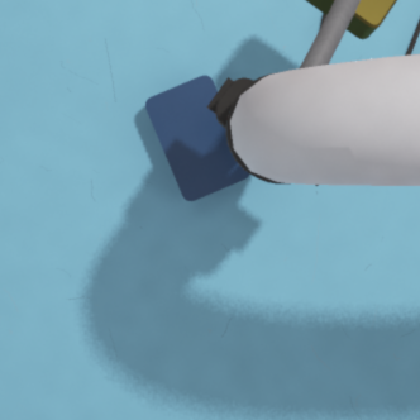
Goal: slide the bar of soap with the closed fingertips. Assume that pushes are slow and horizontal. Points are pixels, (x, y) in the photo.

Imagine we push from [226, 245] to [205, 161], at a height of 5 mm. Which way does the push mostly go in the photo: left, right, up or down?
up

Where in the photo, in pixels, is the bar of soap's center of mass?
[198, 138]

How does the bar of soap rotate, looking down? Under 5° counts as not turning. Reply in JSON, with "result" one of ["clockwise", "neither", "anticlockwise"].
{"result": "neither"}
